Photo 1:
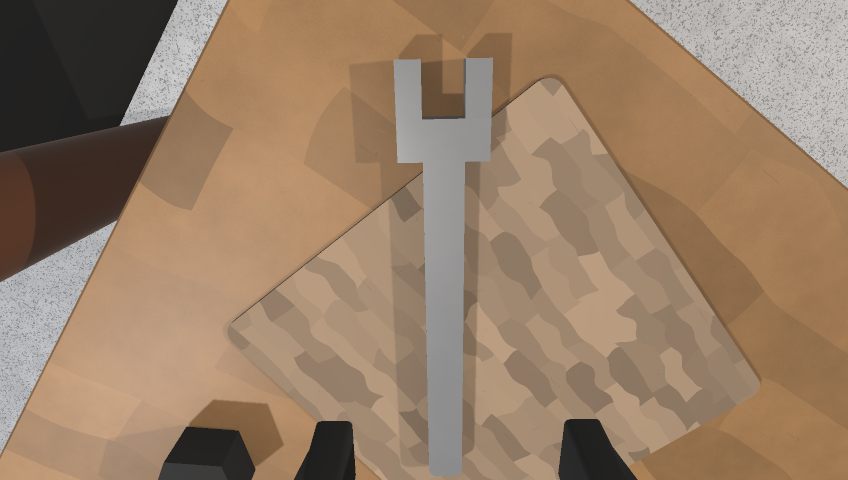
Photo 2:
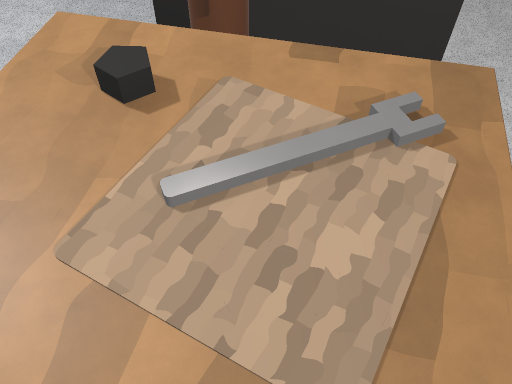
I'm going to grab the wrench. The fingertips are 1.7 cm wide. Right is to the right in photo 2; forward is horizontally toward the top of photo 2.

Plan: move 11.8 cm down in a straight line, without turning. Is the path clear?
Yes.
